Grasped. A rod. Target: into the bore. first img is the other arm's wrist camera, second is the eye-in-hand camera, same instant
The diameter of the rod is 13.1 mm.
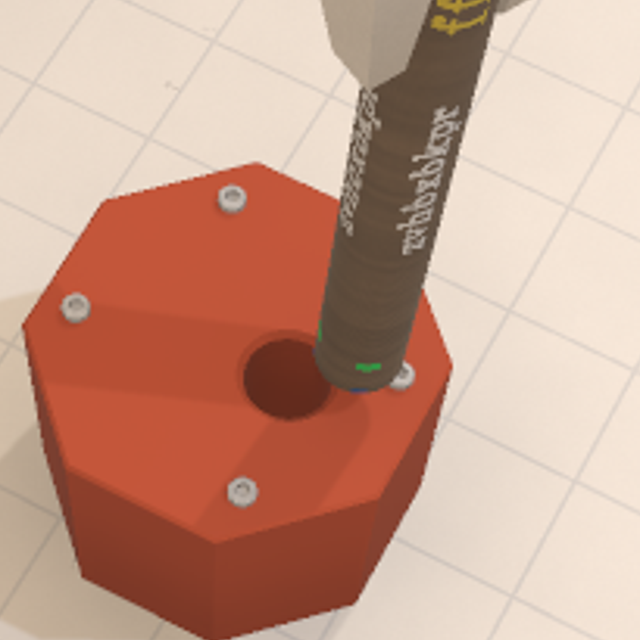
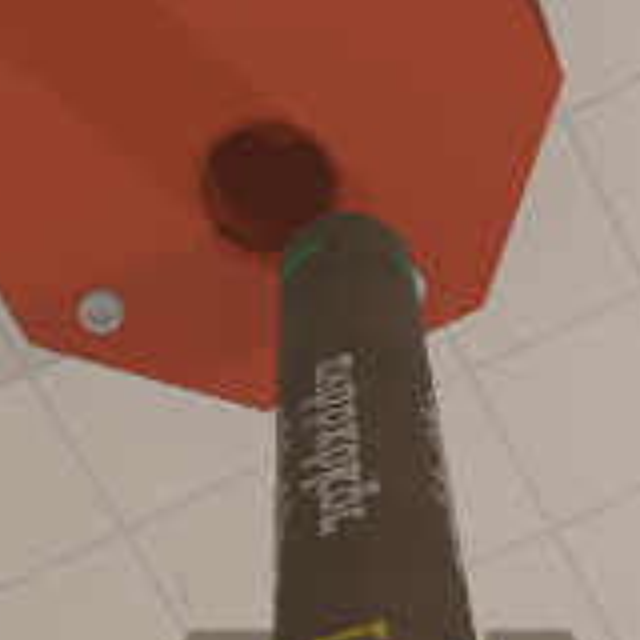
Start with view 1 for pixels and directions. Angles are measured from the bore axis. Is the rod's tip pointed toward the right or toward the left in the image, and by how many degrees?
Toward the left, 1.6°
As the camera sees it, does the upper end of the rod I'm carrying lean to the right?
Yes
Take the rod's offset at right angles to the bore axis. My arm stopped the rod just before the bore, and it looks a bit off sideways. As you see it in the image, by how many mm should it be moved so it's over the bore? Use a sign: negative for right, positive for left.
+9.9 mm
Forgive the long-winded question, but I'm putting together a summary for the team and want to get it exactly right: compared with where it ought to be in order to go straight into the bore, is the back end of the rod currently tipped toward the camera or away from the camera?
Away
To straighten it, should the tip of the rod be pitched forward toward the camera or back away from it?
The tip should be pitched back away from the camera.
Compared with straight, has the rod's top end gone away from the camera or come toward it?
Away
